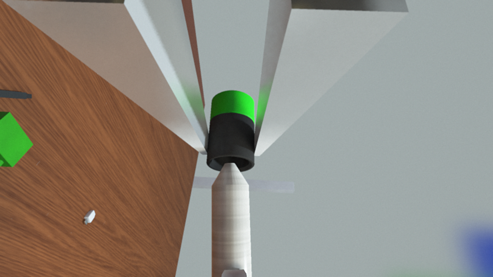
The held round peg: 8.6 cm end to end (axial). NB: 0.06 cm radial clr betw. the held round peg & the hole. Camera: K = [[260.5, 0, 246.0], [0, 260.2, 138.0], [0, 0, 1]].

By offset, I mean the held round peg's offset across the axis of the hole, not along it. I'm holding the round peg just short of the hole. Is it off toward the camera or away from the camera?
It's off toward the camera.
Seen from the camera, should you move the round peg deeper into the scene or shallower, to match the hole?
Deeper
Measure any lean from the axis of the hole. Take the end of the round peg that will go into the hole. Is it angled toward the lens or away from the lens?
Toward the lens
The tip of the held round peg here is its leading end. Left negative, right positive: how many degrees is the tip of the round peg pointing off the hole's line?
-3°
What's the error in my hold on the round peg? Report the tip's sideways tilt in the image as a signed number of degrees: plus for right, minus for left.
-3°
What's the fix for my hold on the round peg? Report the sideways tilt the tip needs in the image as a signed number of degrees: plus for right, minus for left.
3°
